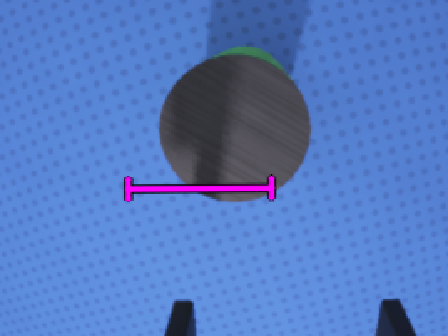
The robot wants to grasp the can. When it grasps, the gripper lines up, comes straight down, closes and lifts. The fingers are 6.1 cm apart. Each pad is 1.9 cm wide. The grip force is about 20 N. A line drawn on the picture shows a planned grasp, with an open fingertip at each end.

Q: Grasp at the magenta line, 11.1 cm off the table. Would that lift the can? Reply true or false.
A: false
